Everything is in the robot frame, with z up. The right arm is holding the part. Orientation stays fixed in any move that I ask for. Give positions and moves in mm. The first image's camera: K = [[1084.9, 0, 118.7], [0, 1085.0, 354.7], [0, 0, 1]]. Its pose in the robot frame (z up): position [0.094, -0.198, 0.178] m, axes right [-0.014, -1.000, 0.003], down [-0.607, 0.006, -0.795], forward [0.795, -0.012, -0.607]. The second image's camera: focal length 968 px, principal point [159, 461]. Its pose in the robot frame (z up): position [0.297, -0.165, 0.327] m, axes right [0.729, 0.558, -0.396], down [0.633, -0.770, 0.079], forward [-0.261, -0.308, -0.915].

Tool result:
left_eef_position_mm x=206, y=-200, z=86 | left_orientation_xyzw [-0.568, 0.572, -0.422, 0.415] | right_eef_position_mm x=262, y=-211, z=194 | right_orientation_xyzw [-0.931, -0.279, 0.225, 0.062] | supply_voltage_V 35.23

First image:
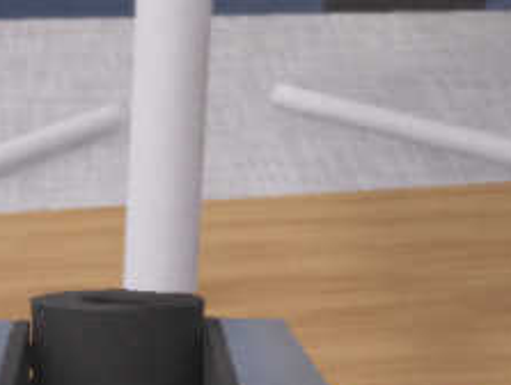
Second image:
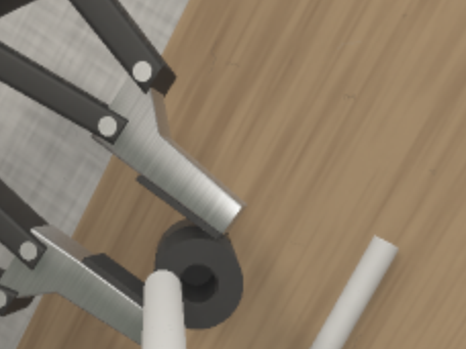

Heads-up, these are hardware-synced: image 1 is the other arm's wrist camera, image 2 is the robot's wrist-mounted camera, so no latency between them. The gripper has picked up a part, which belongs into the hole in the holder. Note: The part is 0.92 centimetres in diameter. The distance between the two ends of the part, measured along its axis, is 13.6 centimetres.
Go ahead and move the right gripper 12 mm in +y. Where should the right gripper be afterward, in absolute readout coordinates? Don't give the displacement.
x=262, y=-199, z=194

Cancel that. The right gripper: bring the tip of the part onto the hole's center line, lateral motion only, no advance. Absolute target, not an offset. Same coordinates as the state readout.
x=268, y=-206, z=191
